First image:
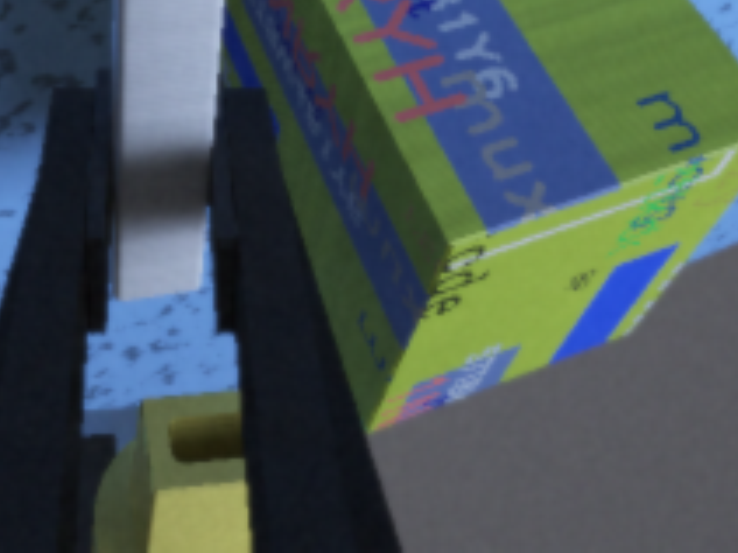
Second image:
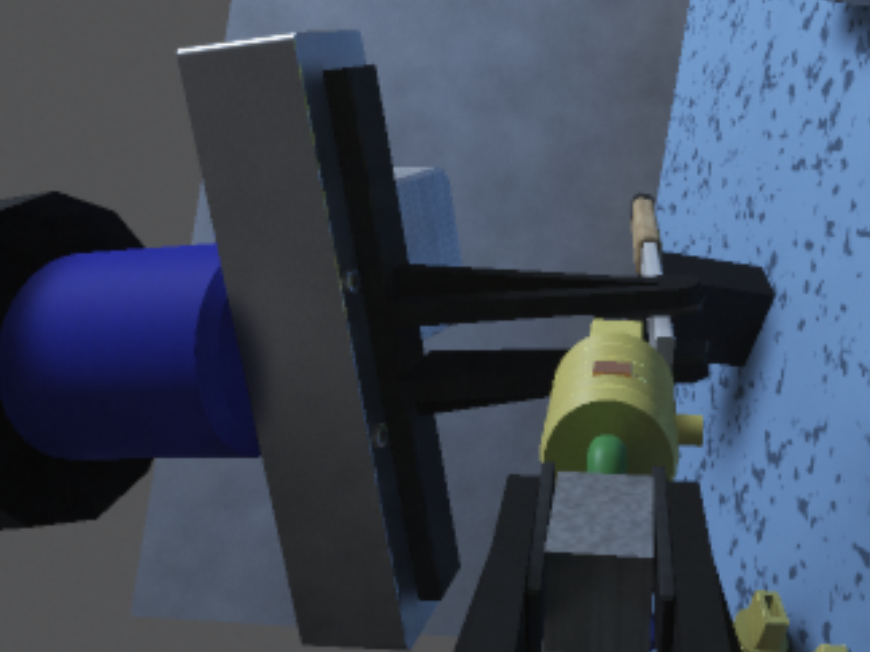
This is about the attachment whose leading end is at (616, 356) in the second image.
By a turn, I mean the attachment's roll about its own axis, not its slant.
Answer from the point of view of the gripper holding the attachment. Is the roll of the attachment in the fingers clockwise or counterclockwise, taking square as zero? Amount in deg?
Counterclockwise, 0.1°
